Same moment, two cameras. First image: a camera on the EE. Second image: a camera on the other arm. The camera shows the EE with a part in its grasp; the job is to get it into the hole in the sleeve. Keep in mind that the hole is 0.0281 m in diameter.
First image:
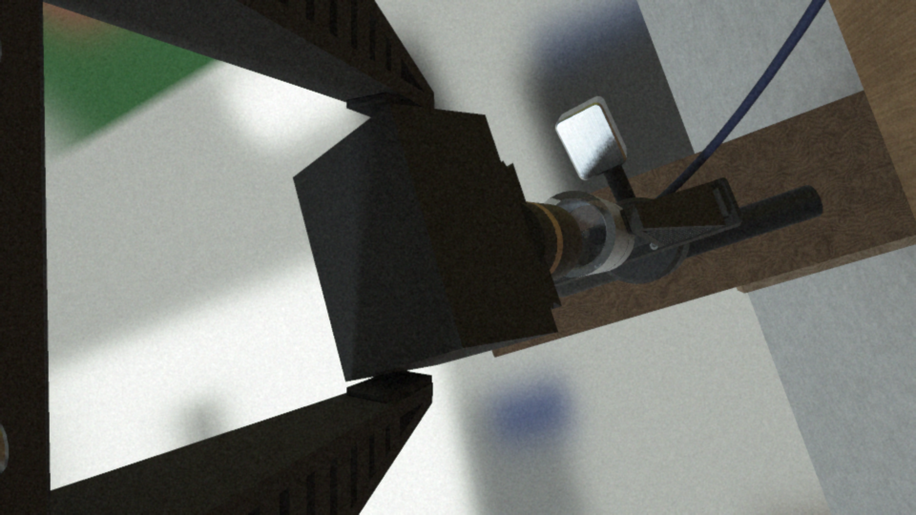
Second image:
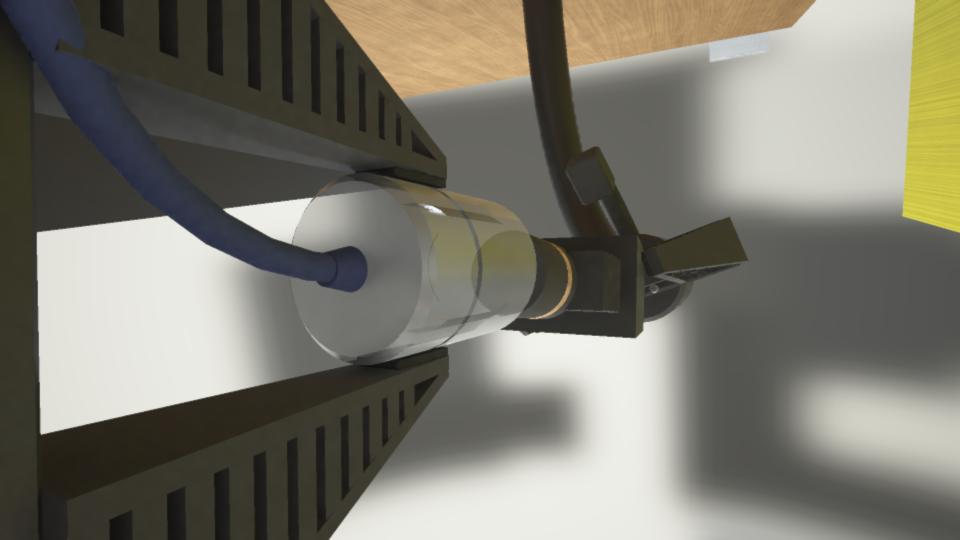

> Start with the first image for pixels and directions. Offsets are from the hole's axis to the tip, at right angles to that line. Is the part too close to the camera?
No.
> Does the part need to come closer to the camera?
Yes.
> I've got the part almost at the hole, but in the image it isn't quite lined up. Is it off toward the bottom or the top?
bottom
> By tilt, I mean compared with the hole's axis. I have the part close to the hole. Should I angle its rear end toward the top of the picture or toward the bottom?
Top
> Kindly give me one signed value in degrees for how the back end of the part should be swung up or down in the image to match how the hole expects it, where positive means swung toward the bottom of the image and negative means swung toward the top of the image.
-2°
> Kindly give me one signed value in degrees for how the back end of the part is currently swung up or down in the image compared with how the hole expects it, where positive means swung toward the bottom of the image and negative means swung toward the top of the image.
+2°
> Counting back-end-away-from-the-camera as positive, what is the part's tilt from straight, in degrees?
6 degrees
